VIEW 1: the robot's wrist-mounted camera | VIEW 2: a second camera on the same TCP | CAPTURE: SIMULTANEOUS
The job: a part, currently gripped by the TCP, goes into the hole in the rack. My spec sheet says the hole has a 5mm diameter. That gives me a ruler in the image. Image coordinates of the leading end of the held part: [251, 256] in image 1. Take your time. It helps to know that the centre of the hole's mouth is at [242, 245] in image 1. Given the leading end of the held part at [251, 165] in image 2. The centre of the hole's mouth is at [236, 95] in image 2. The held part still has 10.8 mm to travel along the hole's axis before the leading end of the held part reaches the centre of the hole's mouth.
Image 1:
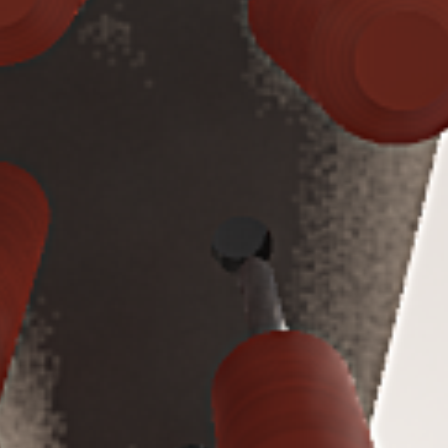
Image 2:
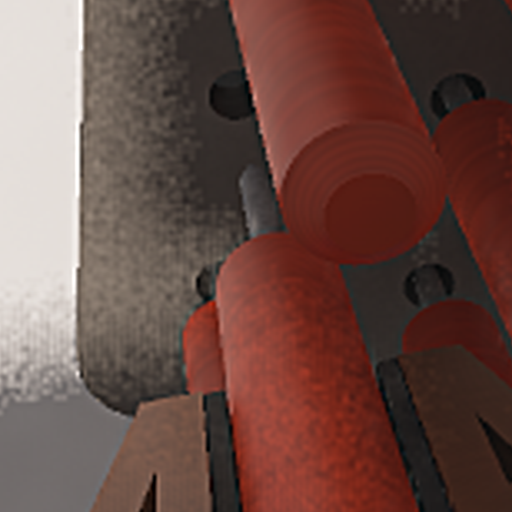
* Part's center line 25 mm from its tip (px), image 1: [282, 397]
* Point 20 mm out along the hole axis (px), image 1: [260, 299]
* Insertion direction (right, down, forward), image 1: [0.03, -0.17, 0.98]
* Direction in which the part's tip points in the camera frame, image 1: [0.02, -0.32, 0.95]
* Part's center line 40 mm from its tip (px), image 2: [304, 403]
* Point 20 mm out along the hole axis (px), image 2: [262, 209]
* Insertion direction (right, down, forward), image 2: [-0.02, -0.47, 0.89]
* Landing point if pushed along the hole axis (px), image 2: [238, 107]
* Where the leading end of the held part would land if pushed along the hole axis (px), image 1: [241, 230]

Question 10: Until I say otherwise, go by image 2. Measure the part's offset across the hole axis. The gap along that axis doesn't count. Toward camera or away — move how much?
1 mm toward the camera.

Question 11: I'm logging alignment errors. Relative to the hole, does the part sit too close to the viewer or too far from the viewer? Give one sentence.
It sits too far from the viewer.

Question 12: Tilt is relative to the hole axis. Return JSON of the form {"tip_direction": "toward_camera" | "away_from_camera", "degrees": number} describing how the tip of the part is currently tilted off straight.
{"tip_direction": "away_from_camera", "degrees": 9}

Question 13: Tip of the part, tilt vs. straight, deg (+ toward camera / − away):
-9°
